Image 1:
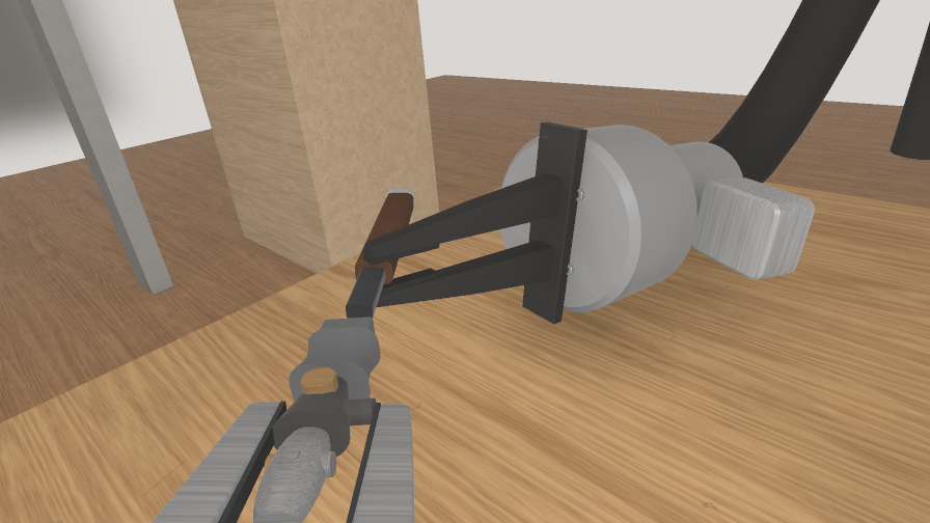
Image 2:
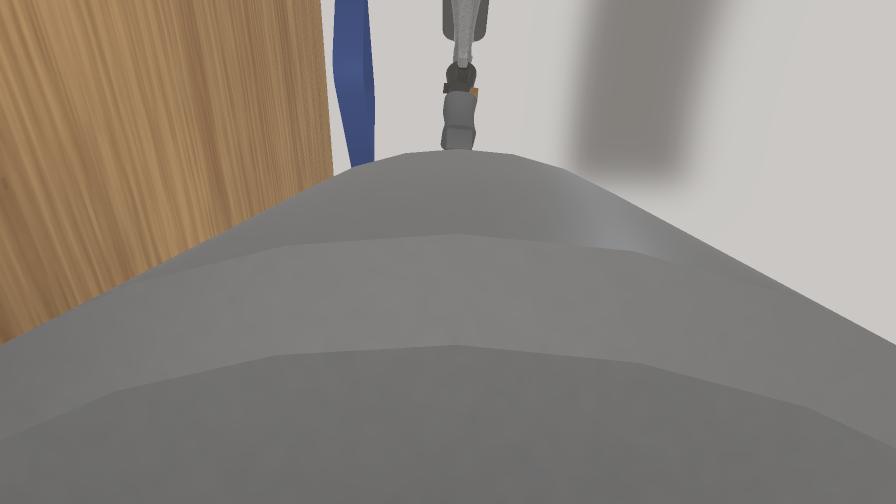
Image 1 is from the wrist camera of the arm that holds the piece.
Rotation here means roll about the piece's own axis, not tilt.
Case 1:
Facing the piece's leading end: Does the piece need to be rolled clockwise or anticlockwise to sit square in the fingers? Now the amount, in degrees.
anticlockwise, 5°
